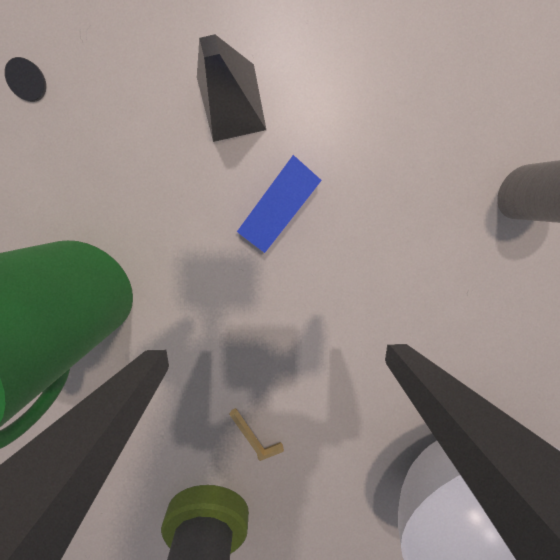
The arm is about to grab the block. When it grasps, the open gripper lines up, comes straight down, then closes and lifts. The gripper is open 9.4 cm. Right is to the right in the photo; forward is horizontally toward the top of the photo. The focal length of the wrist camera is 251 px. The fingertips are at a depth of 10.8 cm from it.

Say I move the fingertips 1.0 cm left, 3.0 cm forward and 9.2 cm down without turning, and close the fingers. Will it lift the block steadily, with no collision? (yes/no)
no

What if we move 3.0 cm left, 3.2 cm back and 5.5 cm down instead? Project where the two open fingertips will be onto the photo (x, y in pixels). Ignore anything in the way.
(160, 350) and (301, 347)

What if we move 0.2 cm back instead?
(168, 362) and (385, 356)

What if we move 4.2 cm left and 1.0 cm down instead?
(82, 347) and (289, 342)

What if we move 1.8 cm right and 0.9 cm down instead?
(214, 344) and (414, 340)

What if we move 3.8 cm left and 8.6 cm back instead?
(116, 499) and (295, 491)

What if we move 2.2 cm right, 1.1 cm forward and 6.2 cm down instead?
(236, 284) and (378, 281)

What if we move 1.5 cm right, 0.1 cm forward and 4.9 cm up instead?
(150, 476) and (527, 460)
